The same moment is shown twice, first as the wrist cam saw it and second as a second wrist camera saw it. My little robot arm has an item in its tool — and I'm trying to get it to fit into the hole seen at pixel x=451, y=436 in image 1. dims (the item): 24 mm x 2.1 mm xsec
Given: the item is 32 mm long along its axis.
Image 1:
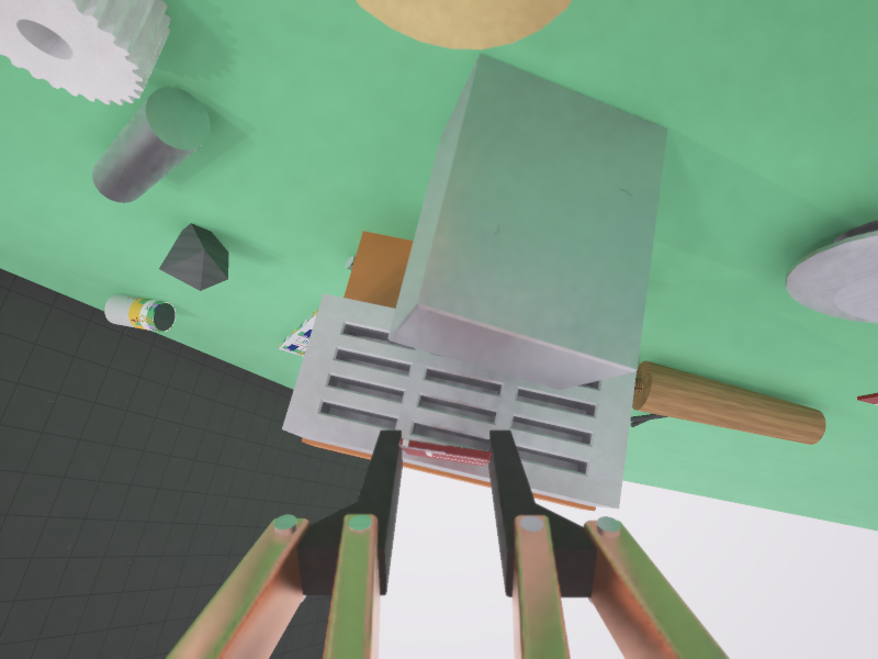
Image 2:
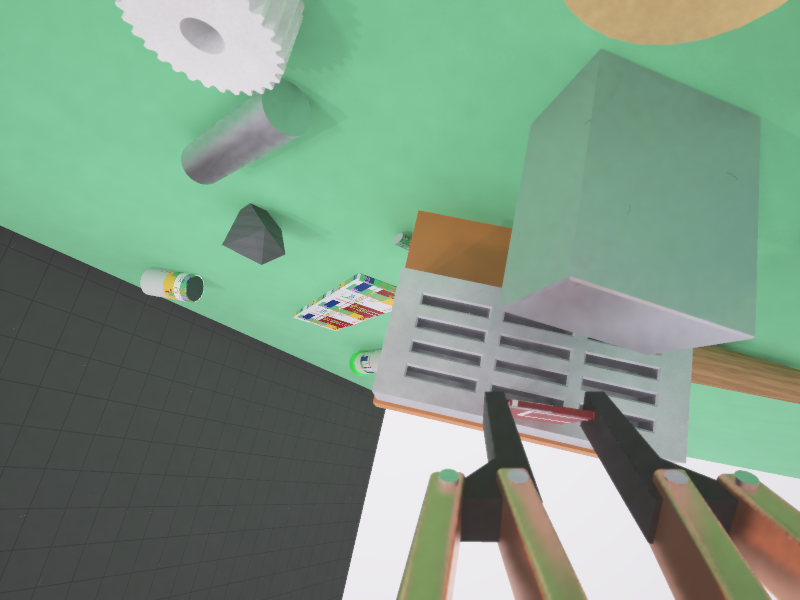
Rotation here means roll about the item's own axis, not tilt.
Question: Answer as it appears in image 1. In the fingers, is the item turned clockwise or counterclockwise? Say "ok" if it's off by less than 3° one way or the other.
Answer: clockwise

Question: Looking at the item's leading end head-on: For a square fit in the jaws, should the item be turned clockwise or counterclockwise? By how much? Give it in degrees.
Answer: 9° clockwise

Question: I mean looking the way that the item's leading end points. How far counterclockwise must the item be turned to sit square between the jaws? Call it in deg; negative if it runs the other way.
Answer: 9

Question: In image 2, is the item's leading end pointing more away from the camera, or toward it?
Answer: away
